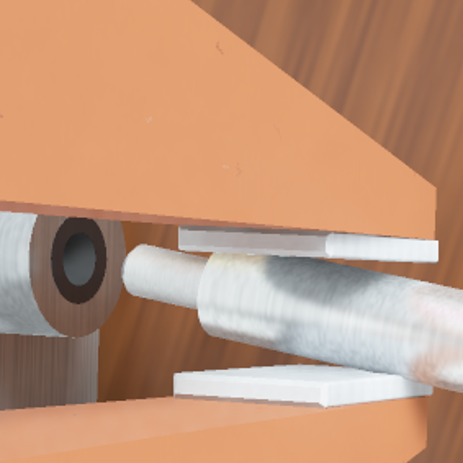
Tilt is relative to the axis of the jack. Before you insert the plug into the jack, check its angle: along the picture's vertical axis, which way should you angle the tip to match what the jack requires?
Down
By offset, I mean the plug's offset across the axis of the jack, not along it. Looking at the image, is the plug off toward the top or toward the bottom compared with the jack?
It's off toward the bottom of the image.
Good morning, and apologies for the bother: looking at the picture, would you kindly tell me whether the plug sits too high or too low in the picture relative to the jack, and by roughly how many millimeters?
Too low, by 0.7 mm
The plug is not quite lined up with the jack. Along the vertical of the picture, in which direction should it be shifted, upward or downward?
Upward
